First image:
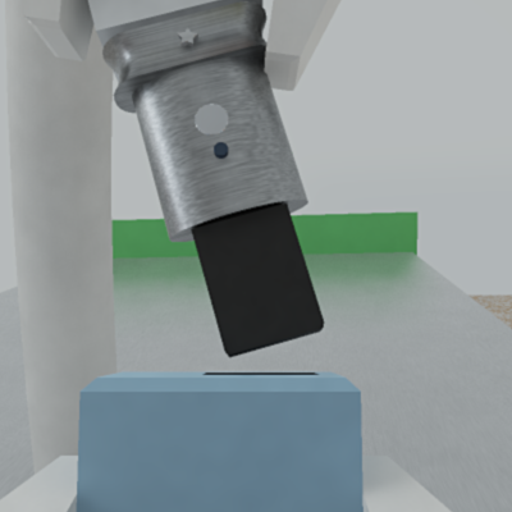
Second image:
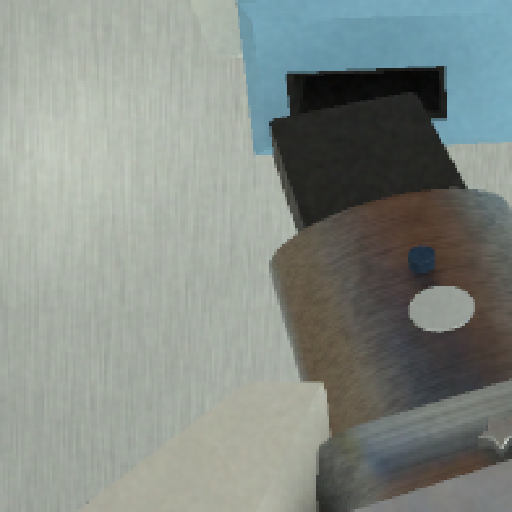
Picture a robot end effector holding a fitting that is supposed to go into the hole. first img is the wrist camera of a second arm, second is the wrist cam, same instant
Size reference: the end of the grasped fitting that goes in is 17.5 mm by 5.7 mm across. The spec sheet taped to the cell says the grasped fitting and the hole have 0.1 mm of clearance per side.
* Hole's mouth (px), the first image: [260, 373]
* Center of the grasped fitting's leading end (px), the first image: [275, 343]
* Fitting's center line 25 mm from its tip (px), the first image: [236, 210]
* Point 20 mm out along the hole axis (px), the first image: [260, 257]
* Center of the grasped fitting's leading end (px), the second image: [344, 124]
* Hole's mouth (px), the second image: [368, 96]
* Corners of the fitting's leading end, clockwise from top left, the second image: [271, 119], [410, 91], [413, 128], [276, 157]
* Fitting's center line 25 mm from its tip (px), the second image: [399, 251]
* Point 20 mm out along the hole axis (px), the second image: [359, 178]
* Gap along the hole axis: 5.2 mm
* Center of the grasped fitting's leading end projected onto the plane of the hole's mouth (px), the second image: [347, 104]
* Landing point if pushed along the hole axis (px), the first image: [275, 373]
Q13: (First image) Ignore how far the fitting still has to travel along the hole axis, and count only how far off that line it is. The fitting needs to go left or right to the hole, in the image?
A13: Left
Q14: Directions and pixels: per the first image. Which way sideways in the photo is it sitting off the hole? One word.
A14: right
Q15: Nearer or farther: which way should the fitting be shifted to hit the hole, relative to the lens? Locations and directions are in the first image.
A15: Nearer
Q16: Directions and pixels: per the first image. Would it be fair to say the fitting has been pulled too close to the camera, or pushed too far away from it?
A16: pushed
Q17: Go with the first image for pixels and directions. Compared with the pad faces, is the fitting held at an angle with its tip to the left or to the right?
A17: Right
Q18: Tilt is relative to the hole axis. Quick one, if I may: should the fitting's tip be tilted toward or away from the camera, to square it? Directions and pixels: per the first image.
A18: Away
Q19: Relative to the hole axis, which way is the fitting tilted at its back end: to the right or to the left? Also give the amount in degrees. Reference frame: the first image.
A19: 16.1 degrees left
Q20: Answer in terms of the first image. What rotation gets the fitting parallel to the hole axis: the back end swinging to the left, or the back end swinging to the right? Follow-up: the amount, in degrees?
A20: 16.1 degrees right
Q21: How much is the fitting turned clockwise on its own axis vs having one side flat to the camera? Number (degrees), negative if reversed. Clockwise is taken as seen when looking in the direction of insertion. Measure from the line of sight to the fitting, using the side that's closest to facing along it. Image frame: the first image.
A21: -3.4
